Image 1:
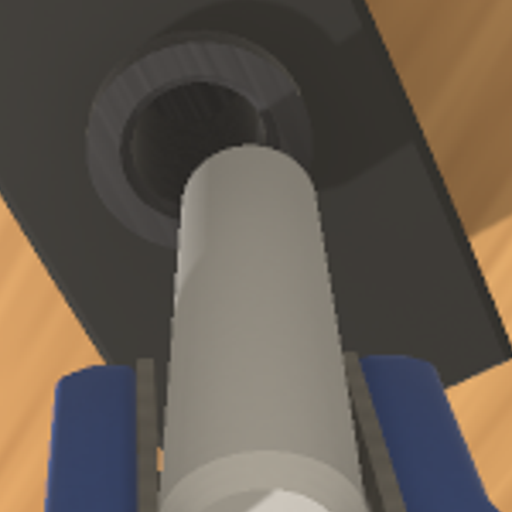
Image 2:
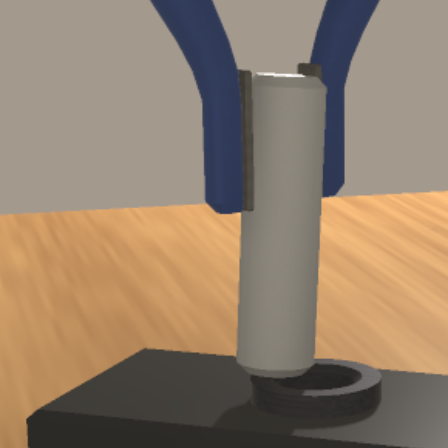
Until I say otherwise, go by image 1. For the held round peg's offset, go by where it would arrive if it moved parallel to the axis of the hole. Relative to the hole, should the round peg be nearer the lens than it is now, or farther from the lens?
Nearer
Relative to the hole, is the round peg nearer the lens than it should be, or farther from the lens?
Farther
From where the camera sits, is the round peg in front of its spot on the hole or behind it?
behind
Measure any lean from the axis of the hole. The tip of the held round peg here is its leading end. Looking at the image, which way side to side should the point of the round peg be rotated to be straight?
Left
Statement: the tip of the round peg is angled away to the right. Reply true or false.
true
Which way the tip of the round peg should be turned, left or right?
It should be turned to the left.
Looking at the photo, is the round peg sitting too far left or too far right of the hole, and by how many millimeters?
Too far right, 3.8 mm
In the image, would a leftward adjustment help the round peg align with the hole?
Yes
